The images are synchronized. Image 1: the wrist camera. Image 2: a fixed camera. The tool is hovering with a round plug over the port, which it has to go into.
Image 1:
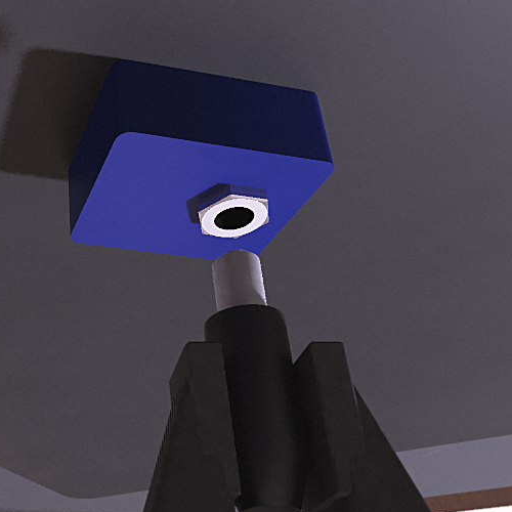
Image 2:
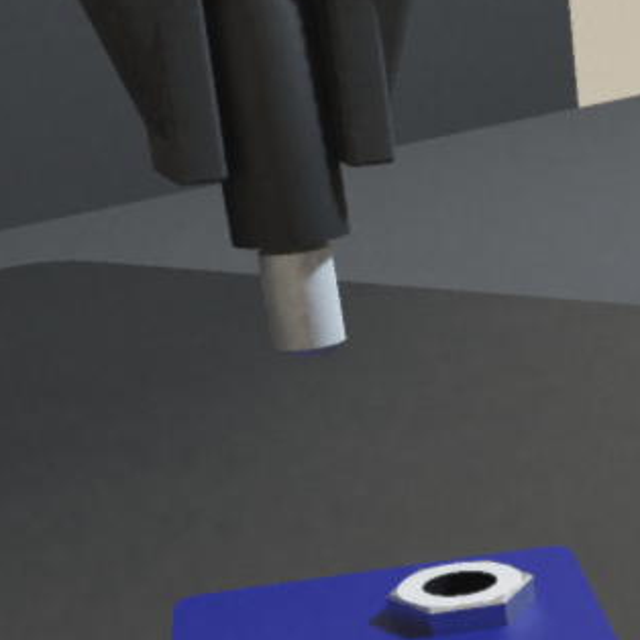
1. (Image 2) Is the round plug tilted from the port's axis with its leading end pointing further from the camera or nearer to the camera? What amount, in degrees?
1 degree nearer

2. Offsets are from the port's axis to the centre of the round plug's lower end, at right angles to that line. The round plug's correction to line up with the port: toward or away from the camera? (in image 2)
Toward

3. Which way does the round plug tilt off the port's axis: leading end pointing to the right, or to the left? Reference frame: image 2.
Right

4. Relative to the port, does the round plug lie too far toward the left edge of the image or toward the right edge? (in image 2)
It lies too far toward the left edge.

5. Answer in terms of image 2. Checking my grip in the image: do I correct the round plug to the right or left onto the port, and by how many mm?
Right, 14 mm
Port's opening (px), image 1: [234, 218]
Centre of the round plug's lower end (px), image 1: [234, 258]
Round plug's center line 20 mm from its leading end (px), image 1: [248, 354]
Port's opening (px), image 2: [460, 583]
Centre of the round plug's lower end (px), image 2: [311, 352]
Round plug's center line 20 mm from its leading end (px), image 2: [283, 188]
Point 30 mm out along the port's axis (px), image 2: [430, 336]
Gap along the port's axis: 25 mm
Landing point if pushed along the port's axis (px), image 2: [338, 547]
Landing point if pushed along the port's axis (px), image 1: [218, 152]
